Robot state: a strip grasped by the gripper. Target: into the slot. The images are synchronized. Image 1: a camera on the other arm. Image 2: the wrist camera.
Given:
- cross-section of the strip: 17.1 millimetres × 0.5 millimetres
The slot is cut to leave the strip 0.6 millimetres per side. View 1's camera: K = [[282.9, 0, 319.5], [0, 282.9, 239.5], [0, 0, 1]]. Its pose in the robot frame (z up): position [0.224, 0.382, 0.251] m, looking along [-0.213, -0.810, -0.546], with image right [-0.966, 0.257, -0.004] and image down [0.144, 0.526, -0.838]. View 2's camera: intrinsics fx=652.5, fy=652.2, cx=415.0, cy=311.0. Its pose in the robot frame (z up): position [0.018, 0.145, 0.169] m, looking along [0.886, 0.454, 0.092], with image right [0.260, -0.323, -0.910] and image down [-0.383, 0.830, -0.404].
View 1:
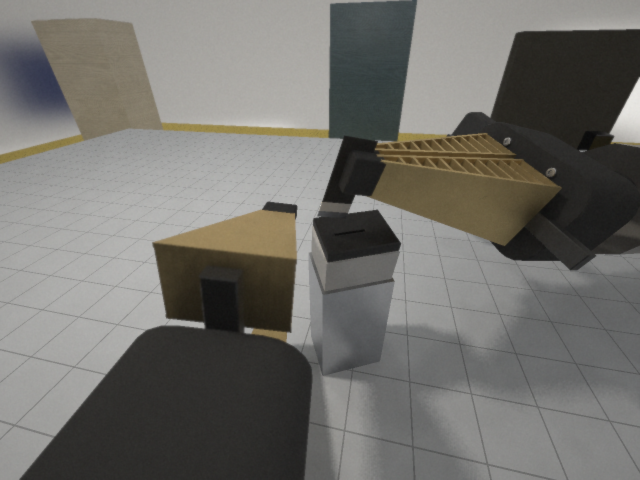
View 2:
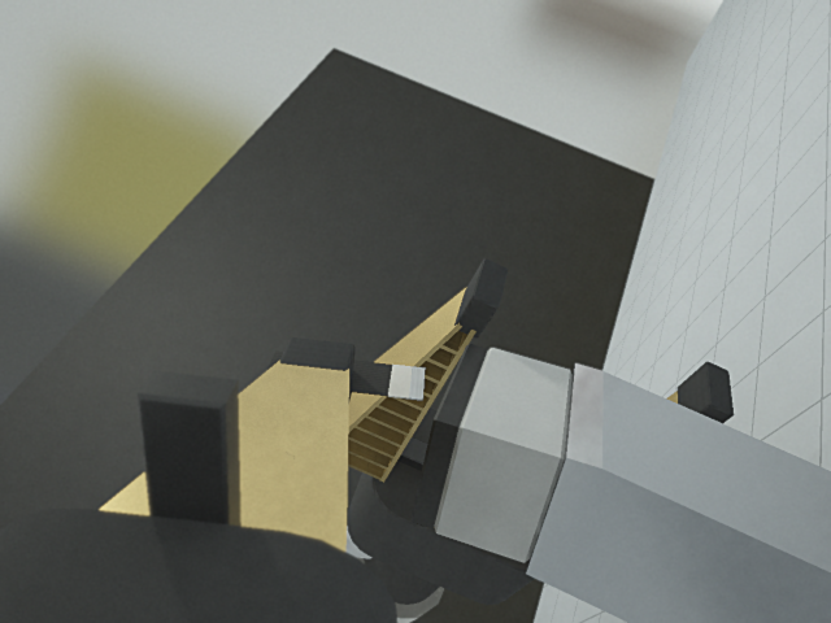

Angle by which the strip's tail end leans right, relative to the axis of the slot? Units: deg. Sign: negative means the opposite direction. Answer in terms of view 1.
13
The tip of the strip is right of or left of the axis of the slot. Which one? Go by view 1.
Left
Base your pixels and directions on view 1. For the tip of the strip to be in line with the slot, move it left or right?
Right
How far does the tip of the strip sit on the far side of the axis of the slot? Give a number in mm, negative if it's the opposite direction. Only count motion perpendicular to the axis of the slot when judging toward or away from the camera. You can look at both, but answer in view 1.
0.4
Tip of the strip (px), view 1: (331, 217)
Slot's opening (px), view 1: (350, 232)
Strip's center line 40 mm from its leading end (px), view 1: (356, 151)
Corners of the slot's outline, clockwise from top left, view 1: (334, 233), (364, 229), (365, 230), (335, 235)
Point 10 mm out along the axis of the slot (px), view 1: (352, 218)
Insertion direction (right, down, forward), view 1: [-0.04, 0.74, 0.67]
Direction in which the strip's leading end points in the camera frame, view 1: [-0.26, 0.71, 0.65]
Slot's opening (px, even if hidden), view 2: (442, 424)
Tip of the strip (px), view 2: (423, 383)
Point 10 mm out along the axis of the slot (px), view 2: (408, 413)
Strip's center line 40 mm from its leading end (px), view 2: (290, 368)
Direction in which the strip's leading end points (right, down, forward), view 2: [0.99, 0.12, 0.00]
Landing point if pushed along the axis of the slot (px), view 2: (453, 392)
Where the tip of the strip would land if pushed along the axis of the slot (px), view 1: (330, 229)
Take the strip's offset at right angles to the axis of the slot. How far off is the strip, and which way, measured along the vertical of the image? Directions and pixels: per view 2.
9.6 mm toward the top
